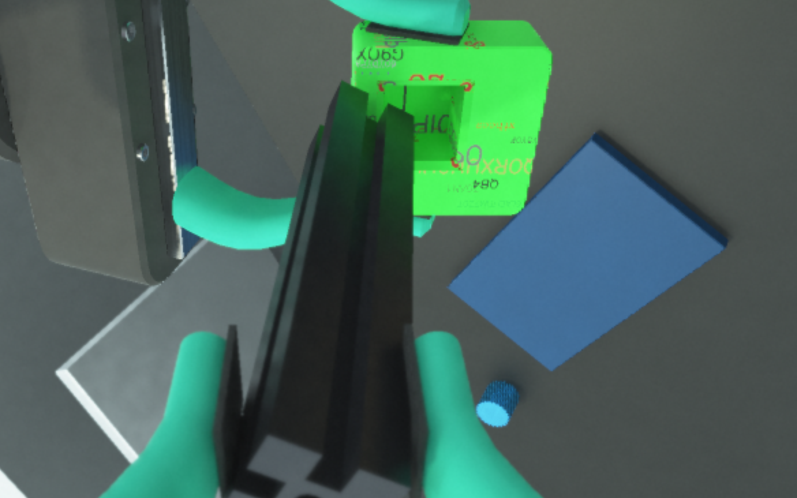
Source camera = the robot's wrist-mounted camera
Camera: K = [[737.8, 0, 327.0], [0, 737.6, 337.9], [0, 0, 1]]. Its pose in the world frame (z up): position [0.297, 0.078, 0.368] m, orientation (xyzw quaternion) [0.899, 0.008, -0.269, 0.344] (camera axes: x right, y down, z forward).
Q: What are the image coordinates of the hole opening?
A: (422, 127)
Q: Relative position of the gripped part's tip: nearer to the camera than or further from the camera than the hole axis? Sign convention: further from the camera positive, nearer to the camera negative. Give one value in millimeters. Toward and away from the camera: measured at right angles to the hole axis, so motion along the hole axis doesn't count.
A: -3.7
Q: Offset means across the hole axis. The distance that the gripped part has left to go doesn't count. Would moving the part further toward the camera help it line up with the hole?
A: No
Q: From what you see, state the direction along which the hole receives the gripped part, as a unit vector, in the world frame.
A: [-0.50, 0.00, -0.86]
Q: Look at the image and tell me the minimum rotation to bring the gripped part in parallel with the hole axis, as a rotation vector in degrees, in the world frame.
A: [0, 6, 0]
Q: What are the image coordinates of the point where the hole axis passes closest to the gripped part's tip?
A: (423, 132)
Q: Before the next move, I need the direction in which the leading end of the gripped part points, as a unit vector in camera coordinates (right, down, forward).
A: [0.09, -0.65, 0.76]
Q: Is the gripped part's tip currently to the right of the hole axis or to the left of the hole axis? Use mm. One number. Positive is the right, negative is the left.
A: -15.6
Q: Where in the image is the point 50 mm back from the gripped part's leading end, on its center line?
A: (345, 240)
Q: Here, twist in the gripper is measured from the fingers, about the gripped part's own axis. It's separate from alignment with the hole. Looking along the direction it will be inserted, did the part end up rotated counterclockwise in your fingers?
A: No
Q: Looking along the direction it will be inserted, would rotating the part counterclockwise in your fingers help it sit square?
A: Yes
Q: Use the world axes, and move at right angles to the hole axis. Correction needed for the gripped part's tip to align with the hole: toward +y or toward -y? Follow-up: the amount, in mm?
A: -y, 2.9 mm
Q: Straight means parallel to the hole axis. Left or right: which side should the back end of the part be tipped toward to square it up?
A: Right
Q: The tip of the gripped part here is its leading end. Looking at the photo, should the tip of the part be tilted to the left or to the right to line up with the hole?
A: To the left.
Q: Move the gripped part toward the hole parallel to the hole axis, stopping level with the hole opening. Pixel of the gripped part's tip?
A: (359, 127)
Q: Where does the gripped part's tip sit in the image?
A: (360, 132)
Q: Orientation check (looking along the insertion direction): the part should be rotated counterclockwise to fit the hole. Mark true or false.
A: True
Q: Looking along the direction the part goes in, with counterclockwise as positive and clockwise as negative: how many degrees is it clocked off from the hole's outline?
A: -24°
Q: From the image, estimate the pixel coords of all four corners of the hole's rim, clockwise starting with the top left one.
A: (384, 88), (466, 88), (457, 164), (380, 164)
